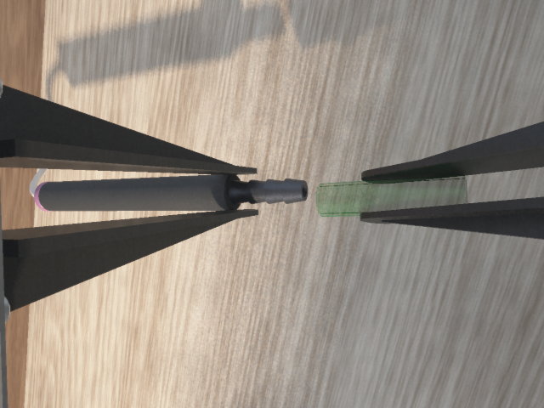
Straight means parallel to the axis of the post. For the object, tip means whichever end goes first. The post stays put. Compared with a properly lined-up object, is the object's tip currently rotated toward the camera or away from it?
The tip is rotated 3° away from the camera.
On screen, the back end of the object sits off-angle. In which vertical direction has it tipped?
Up
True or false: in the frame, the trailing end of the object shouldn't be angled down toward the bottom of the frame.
False
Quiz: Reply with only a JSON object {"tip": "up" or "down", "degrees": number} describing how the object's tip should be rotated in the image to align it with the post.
{"tip": "up", "degrees": 2}
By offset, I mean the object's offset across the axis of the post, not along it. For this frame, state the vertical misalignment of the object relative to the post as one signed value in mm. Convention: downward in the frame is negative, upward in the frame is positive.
-3.5 mm
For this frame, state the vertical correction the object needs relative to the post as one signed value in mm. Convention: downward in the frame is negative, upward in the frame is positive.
+3.5 mm
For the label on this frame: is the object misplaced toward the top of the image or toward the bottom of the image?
Bottom
